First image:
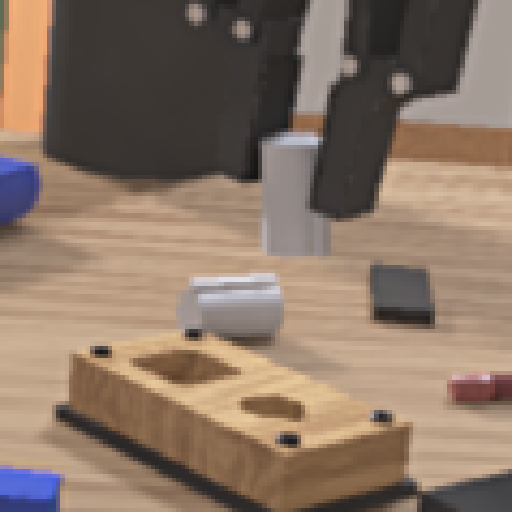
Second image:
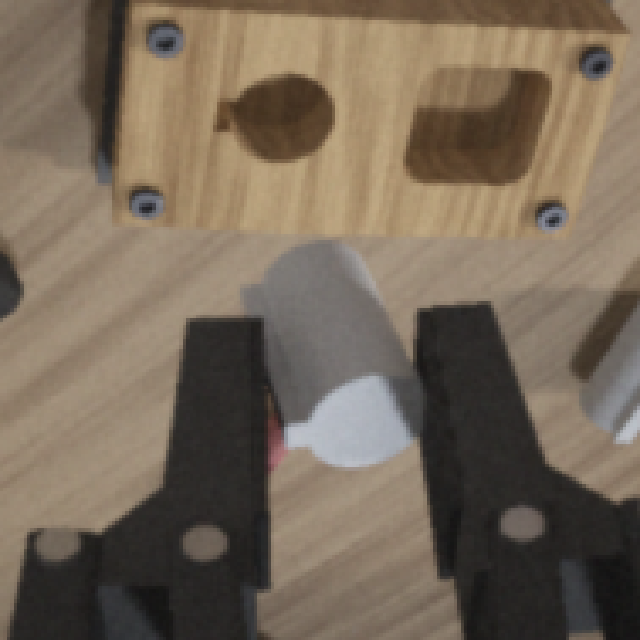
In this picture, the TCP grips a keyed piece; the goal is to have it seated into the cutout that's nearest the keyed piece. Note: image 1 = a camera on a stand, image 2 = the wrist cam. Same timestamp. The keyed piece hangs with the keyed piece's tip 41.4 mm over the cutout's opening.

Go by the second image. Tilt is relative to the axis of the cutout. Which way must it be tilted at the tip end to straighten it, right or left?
right

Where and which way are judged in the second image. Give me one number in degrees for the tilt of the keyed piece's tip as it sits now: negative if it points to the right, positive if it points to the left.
+6°

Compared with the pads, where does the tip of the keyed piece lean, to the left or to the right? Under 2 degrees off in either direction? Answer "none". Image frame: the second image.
Left

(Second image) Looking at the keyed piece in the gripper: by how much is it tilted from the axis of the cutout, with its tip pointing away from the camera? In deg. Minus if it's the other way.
1

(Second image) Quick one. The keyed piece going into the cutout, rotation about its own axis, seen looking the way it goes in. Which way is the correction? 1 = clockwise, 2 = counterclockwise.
1

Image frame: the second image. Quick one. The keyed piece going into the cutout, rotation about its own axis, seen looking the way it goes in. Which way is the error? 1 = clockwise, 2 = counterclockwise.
2
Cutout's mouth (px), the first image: [272, 406]
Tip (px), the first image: [293, 250]
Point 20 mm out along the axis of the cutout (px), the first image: [279, 332]
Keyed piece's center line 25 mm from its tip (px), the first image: [292, 152]
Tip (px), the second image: [313, 286]
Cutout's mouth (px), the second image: [283, 119]
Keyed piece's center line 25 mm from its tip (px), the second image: [361, 405]
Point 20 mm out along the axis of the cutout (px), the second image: [299, 188]
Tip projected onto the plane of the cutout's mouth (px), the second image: [278, 126]
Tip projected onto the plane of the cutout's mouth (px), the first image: [278, 406]

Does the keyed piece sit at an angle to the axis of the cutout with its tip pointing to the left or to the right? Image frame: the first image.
Right

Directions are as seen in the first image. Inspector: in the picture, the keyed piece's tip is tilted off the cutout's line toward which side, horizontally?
Right
